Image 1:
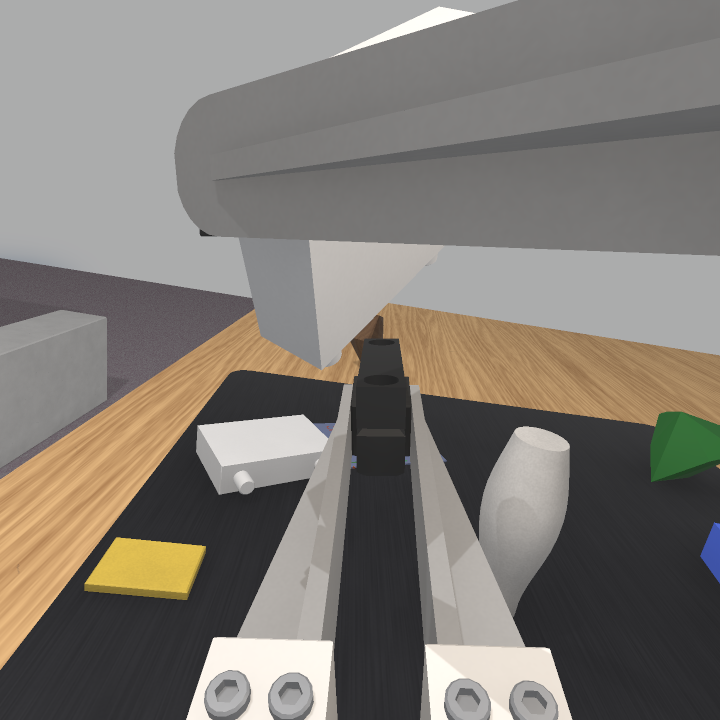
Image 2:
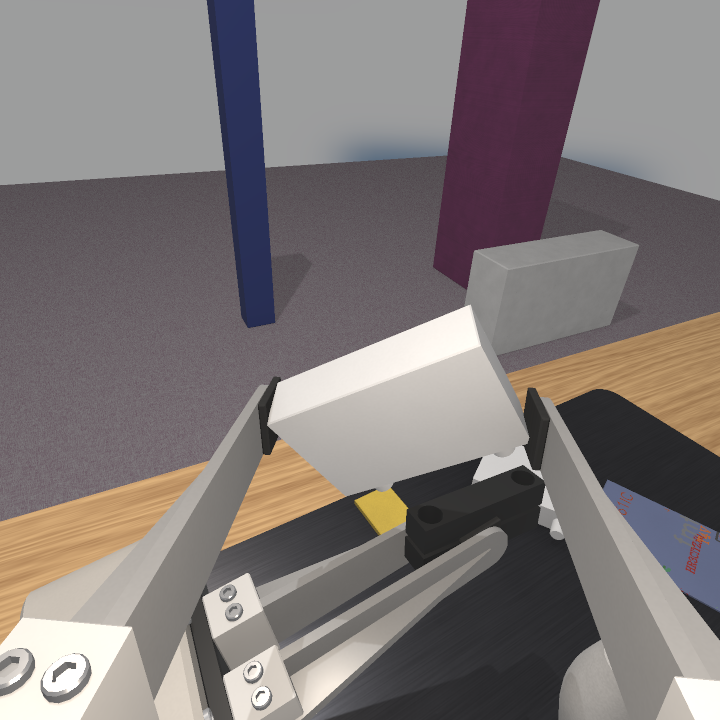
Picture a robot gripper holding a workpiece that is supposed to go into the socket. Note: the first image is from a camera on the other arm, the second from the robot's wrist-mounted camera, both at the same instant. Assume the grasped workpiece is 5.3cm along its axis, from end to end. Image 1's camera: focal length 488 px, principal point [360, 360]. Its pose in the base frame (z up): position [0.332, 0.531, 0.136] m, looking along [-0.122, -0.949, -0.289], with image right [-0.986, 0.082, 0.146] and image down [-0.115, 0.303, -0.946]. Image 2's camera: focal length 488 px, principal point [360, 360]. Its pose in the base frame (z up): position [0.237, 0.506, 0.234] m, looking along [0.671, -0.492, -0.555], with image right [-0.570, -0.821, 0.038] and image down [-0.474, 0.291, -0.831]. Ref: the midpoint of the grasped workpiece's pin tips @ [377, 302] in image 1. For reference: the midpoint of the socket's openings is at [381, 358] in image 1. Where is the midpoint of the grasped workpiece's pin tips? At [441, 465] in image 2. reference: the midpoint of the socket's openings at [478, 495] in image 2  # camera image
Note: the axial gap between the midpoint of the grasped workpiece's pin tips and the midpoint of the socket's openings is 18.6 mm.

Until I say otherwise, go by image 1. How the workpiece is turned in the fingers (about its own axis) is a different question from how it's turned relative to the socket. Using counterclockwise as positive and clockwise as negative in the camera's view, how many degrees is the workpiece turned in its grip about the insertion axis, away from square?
+5°

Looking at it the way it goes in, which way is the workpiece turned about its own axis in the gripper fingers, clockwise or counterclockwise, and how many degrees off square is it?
5° counterclockwise

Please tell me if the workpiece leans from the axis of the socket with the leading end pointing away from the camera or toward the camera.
Away

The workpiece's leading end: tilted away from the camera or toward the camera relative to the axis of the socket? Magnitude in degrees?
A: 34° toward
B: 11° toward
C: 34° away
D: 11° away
C

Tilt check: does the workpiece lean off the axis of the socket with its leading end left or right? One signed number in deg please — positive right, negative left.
-1

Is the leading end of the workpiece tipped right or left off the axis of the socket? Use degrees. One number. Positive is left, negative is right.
1

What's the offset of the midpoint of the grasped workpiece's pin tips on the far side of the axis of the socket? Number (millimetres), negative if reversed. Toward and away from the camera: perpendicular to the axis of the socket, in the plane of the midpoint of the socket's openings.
-17.3

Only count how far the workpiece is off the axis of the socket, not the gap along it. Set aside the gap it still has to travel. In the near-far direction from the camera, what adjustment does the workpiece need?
Move it farther from the camera.

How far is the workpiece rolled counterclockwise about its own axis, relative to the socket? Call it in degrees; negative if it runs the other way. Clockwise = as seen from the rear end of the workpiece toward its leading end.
-33

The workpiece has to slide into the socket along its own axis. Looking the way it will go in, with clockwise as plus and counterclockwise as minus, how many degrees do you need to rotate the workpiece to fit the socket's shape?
-33°
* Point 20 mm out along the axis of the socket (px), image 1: [381, 288]
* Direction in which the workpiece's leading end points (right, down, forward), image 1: [0.00, 0.66, 0.75]
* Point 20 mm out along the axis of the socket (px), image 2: [484, 449]
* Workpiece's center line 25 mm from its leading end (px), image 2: [409, 424]
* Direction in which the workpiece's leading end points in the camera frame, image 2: [0.49, 0.63, 0.61]
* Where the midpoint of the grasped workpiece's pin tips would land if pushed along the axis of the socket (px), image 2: [438, 509]
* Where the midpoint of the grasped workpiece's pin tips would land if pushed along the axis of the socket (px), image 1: [377, 375]

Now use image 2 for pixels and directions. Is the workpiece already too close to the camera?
Yes

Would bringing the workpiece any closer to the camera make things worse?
Yes
